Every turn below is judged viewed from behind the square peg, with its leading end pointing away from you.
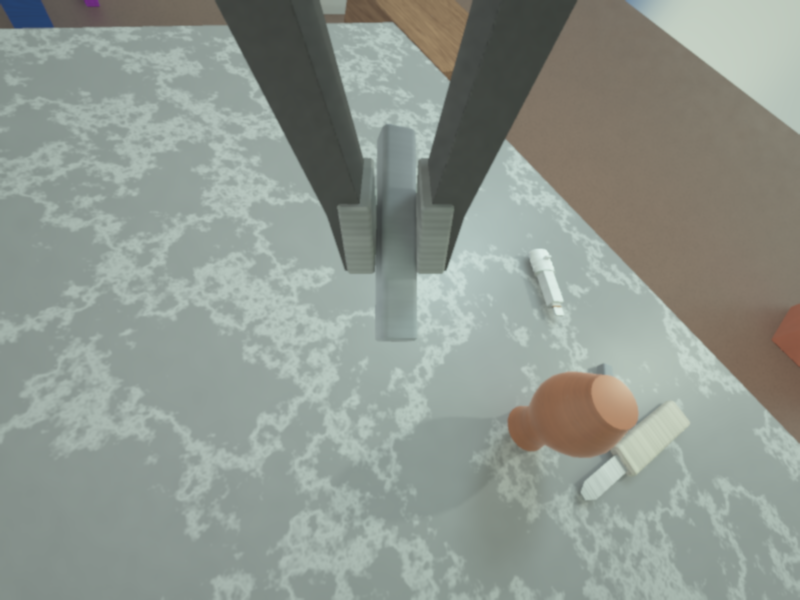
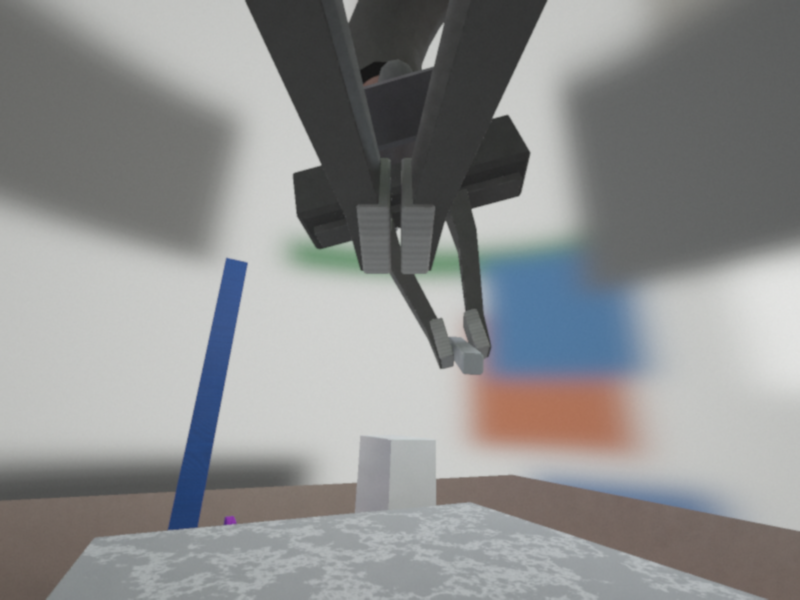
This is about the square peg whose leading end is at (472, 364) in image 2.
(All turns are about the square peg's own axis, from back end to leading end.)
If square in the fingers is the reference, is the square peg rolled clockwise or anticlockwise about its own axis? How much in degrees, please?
Anticlockwise, 16°
